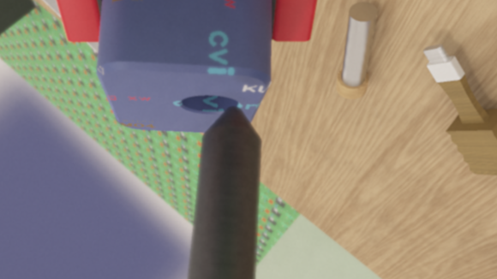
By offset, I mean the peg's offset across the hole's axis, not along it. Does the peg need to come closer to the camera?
No.

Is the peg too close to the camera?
Yes.

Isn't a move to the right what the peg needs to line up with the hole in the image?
No

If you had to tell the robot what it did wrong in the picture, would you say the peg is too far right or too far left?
I'd say it's too far right.

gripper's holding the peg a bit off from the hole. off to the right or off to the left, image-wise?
to the right

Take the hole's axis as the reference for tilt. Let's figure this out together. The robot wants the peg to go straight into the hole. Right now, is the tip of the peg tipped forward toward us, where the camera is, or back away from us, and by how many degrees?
Back away from us, 14.2 degrees.

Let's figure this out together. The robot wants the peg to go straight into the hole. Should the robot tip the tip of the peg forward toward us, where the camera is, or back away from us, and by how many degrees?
Forward toward us, 14.2 degrees.

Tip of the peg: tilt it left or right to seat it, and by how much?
Left by 2.9°
